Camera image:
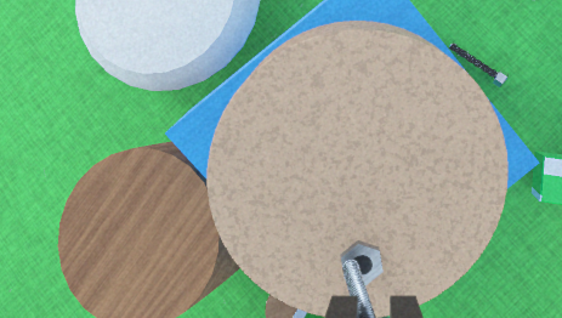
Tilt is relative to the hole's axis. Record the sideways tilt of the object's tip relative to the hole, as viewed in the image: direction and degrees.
Left, 9°
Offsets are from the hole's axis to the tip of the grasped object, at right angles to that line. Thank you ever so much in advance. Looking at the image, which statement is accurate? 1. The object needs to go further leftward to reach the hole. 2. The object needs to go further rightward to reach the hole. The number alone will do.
2
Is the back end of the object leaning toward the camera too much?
No
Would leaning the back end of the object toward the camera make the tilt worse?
No
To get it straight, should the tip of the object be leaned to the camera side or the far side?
Lean it 2° to the far side.
